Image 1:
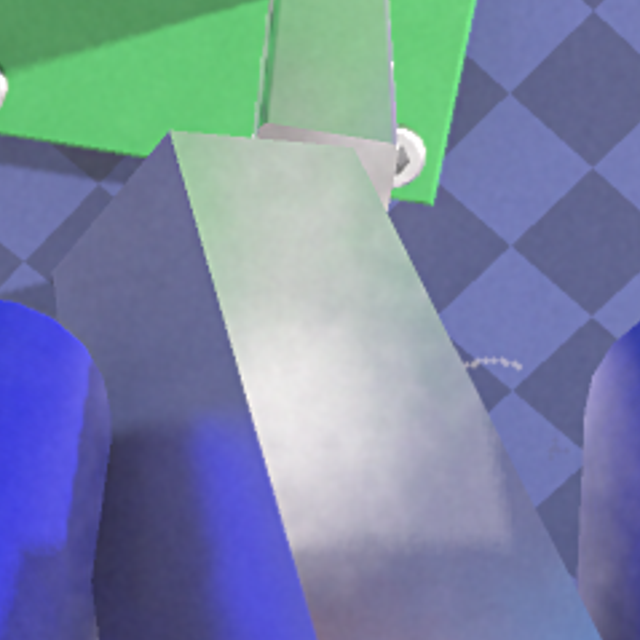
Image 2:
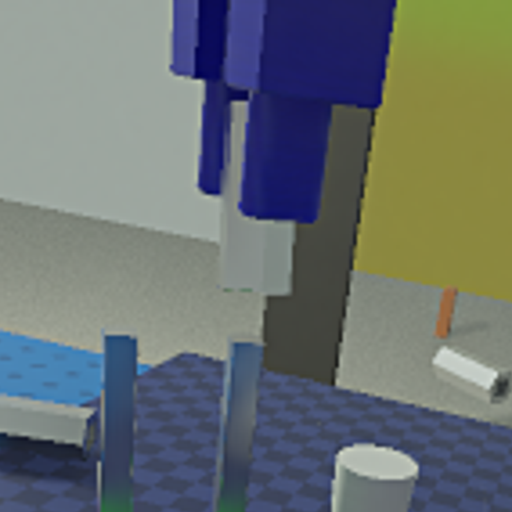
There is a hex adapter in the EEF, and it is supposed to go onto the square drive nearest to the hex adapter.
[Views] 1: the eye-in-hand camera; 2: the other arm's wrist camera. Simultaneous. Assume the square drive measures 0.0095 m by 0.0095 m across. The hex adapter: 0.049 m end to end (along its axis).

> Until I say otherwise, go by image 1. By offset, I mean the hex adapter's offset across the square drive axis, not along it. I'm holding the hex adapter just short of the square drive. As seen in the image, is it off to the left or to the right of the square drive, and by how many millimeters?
To the left, 5 mm

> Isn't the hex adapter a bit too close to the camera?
Yes

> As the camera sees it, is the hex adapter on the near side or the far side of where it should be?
the near side

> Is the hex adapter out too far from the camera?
No

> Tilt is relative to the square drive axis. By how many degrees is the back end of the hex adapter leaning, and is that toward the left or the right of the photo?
11°, toward the right.
